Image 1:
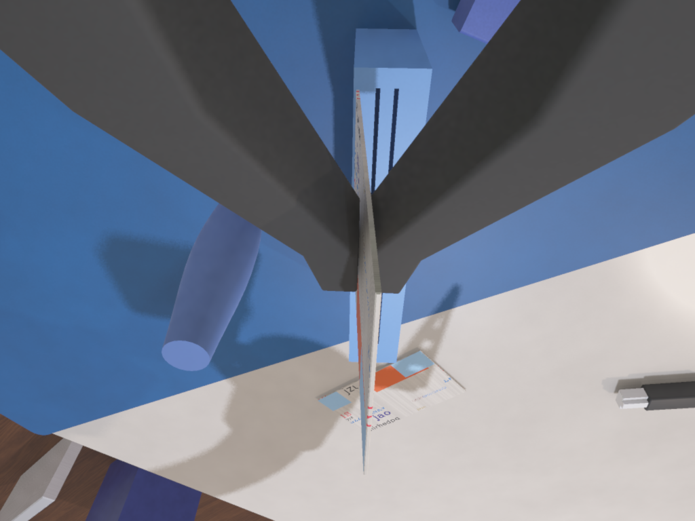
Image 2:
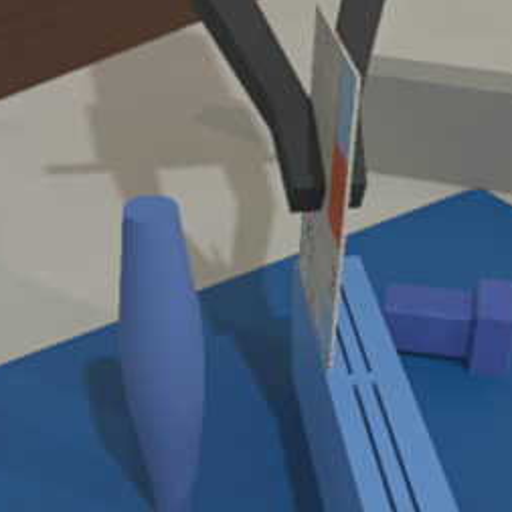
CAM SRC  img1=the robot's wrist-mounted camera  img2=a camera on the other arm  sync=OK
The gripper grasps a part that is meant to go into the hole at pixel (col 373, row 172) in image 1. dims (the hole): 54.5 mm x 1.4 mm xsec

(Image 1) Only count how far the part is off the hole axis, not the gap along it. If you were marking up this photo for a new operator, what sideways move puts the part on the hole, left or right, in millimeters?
Right, 6 mm

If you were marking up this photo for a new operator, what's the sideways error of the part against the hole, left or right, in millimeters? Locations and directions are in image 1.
Left, 6 mm

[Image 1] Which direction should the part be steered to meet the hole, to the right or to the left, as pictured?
It should be steered to the right.

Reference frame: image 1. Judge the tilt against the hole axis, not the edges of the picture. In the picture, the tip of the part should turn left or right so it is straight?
right

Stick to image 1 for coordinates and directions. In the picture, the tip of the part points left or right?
left
